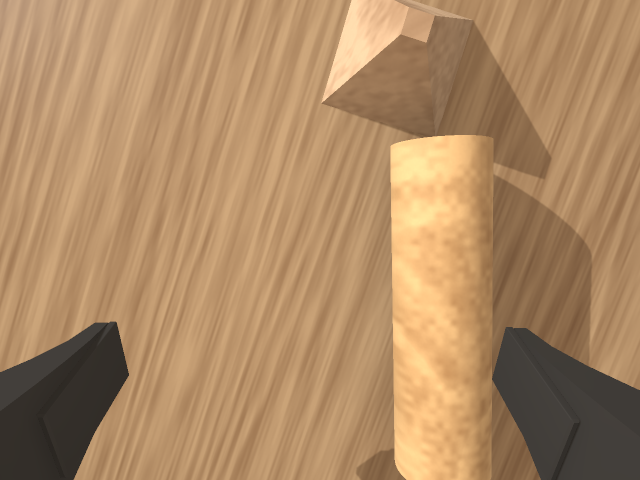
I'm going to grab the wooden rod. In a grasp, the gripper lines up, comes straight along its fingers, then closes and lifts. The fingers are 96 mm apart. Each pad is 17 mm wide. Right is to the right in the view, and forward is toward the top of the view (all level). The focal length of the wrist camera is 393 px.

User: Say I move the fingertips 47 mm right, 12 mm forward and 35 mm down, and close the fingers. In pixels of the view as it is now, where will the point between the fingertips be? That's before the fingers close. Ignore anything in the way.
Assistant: (448, 280)

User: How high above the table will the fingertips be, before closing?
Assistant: 7 mm

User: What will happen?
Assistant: It's held firmly, and lifts cleanly.
